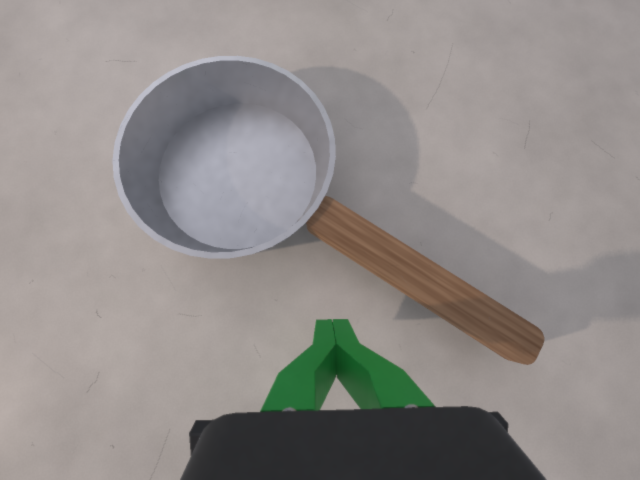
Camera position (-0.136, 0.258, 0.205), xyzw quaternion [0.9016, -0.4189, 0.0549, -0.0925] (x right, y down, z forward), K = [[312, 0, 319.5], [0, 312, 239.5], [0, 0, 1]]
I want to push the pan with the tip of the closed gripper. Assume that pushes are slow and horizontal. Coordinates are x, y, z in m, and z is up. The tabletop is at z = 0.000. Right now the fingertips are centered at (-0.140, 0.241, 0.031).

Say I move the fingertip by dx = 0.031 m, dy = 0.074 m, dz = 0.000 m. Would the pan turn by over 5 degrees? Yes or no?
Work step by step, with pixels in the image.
The push goes from (332, 334) to (268, 206).
In the image, it goes mostly up.
The center of mass is at (252, 177). Projected to the push's height, it's at (246, 165).
The push's line passes through the center of mass.
Pushing up, through the center of mass, slides it with almost no turn.
Answer: No
